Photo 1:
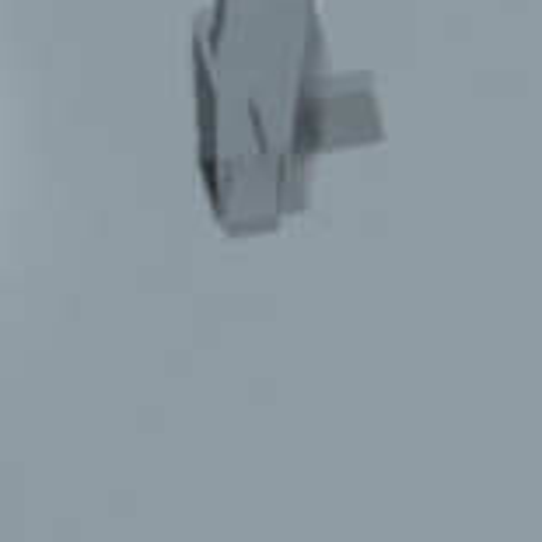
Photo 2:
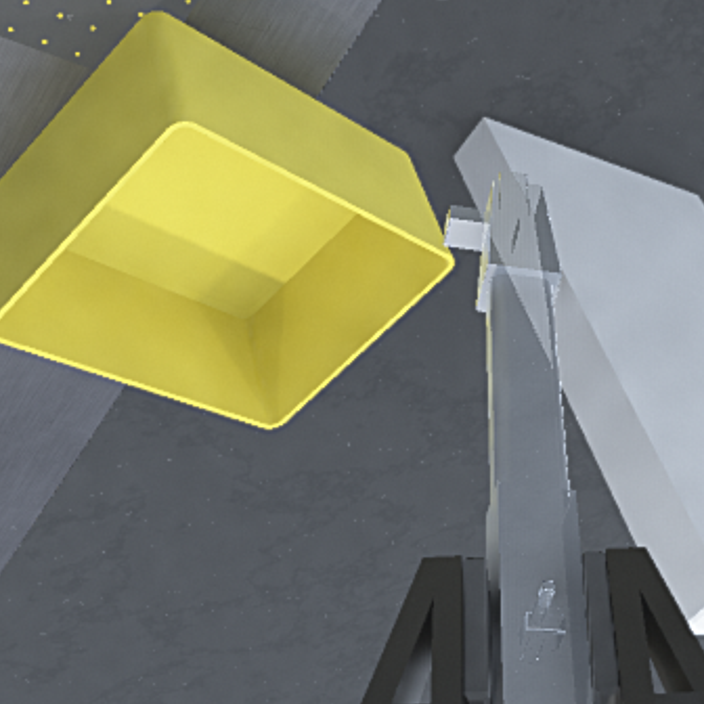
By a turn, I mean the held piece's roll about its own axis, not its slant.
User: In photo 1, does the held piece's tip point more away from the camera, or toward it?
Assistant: Toward
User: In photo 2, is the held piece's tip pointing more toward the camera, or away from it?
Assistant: Away
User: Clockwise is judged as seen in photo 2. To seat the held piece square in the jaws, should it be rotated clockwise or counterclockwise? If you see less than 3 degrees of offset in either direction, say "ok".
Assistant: Counterclockwise
